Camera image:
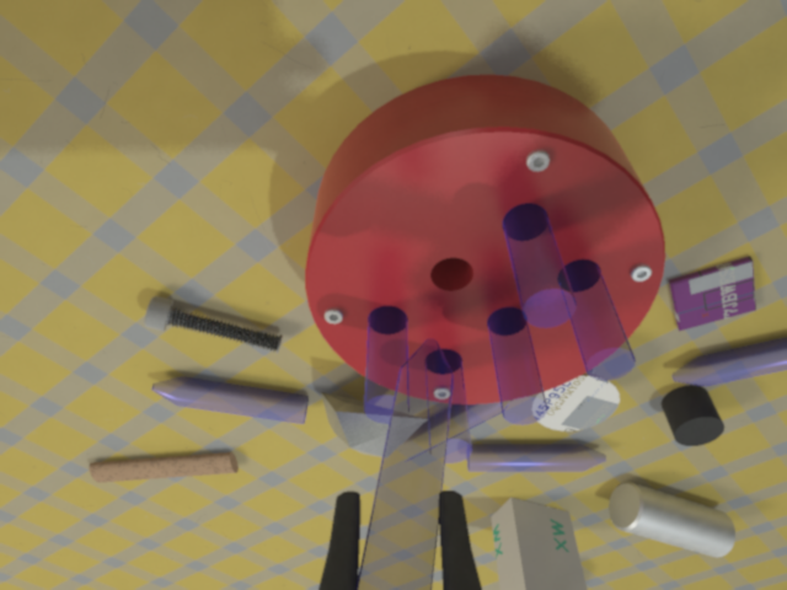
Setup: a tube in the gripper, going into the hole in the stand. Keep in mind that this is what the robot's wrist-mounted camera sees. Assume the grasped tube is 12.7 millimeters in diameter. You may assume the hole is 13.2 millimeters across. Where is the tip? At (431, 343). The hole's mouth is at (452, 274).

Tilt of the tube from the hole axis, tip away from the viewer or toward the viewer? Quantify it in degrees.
3° away

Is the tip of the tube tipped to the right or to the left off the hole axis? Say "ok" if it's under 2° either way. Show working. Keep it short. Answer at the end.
Tip at (431, 343)
50 mm back along its center line: (403, 528)
If it were straight, that would be at (443, 537)
The difference has a component of 39.2 px to the left
At about 5.44 px/mm, that's 39.2 / 5.44 = 7.2 mm
Its back end leans asin(7.2 / 50) = 8° that way, so its tip points to the right
Answer: right

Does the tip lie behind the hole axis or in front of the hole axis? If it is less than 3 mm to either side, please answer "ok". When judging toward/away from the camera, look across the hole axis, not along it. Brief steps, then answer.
Tip at (431, 343), hole at (452, 274)
Gap along the axis ≈ 40.2 mm
Pushed straight in, it lands at (425, 245)
Its miss has a component of 31.7 px toward the viewer
Scale that way ≈ 2.64 px/mm
Offset = 31.7 / 2.64 = 12.0 mm
Answer: in front
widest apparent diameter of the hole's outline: 43 px
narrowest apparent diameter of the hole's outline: 33 px
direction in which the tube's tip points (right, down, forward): [0.15, -0.62, 0.77]
